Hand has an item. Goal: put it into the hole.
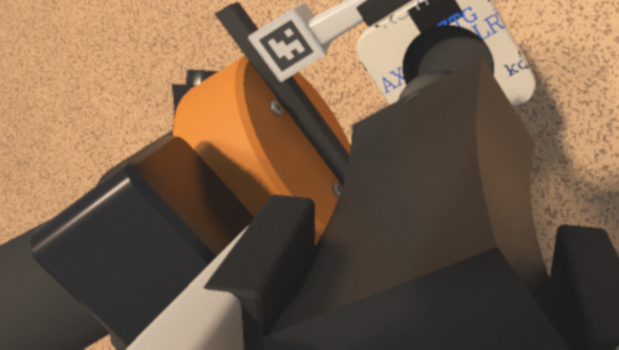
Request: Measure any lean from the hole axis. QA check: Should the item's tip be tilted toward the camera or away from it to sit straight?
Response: The tip should be tilted 3° away from the camera.
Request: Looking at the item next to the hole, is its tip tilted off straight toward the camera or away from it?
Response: Its tip is tilted off toward the camera.
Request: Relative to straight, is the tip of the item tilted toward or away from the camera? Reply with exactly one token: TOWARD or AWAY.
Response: TOWARD
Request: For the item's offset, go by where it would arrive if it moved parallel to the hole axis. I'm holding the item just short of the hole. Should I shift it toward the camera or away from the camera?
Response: I should shift it toward the camera.
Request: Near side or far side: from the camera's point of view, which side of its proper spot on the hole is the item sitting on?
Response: Far side
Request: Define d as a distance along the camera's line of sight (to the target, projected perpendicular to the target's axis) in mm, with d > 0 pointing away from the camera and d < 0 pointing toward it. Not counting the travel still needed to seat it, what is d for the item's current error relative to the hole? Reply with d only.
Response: 3.0
